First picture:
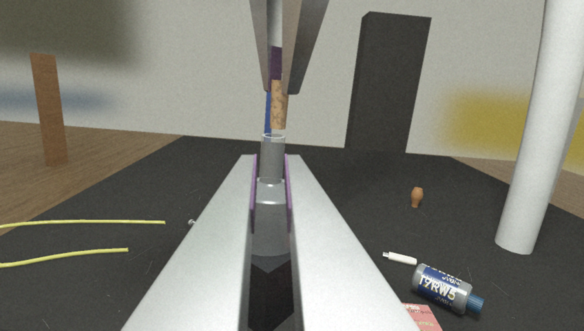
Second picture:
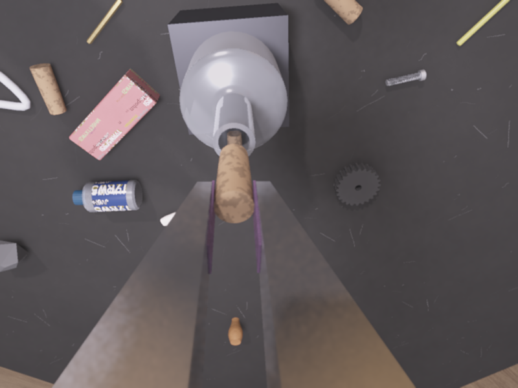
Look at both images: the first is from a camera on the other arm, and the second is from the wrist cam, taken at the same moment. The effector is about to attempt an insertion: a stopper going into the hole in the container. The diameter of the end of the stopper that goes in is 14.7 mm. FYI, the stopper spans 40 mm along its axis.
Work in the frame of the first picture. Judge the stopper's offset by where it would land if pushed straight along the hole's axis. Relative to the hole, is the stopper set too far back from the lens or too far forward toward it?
Too far back from the lens, 3 mm.
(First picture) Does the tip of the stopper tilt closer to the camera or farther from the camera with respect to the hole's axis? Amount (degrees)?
Closer, 0.1°
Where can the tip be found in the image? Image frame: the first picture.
[277, 128]
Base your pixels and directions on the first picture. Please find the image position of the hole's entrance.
[273, 135]
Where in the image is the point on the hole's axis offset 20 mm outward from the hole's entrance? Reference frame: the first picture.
[275, 112]
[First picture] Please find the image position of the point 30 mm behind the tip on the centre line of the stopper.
[280, 92]
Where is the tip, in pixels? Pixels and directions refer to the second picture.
[233, 156]
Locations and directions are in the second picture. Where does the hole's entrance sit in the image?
[234, 142]
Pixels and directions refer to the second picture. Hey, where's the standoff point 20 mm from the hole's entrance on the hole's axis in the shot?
[234, 163]
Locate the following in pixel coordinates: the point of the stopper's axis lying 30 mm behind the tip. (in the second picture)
[234, 192]
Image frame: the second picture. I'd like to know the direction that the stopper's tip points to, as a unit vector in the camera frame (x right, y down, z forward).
[-0.06, -0.58, 0.81]
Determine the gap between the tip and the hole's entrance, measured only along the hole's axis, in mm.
6 mm
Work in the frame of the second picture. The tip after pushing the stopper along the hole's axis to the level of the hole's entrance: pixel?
[233, 150]
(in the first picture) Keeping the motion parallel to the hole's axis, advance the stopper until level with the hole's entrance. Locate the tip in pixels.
[277, 135]
